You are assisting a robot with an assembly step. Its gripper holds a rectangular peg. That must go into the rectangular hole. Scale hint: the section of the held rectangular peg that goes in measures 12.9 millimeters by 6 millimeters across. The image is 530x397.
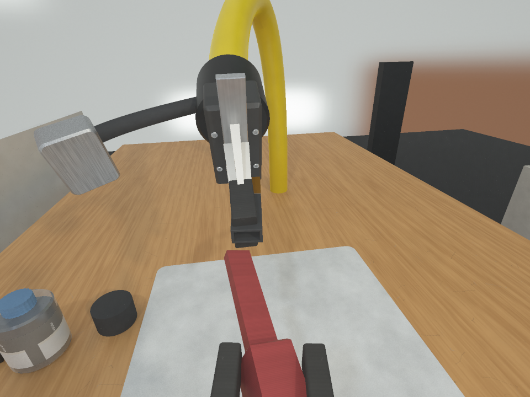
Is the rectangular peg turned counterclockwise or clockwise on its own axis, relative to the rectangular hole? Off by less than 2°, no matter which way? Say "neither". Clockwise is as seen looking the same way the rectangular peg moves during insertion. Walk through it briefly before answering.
Across its tip, its midline runs from (226, 252) to (245, 252)
Matched to the rectangular hole, that would run from (226, 255) to (246, 250)
So it's rolled about 21° clockwise
Final answer: clockwise
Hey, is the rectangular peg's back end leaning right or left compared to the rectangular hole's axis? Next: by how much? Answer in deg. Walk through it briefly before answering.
Tip at (236, 252)
50 mm back along its center line: (261, 345)
If it were straight, that would be at (231, 349)
The difference has a component of 29.6 px right
At about 2.42 px/mm, that's 29.6 / 2.42 = 12.2 mm
Its back end leans asin(12.2 / 50) = 14° that way, so its tip points left
Final answer: right, 14°
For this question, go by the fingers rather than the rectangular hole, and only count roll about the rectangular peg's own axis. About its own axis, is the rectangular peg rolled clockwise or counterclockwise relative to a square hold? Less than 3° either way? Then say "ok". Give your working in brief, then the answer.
Across its tip, its midline runs from (226, 252) to (245, 252)
Square in the fingers, that would run from (226, 255) to (246, 250)
So it's rolled about 22° clockwise
Final answer: clockwise
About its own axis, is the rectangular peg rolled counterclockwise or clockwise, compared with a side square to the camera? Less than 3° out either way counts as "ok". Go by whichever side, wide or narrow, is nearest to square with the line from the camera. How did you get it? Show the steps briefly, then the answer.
Across its tip, its midline runs from (226, 252) to (245, 252)
Square to the camera, that would run from (226, 255) to (246, 249)
So it's rolled about 26° clockwise
Final answer: clockwise
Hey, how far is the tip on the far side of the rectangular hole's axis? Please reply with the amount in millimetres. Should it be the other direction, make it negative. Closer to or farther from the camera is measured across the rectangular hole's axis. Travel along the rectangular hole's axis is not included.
-0.7
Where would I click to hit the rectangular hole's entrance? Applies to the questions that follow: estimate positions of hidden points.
(246, 236)
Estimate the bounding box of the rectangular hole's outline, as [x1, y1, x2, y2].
[233, 231, 259, 241]
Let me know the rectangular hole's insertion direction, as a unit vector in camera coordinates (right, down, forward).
[-0.04, -0.64, 0.76]
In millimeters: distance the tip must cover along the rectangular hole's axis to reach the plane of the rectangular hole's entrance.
12.4 mm
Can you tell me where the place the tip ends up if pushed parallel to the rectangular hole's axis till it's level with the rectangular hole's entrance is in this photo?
(237, 235)
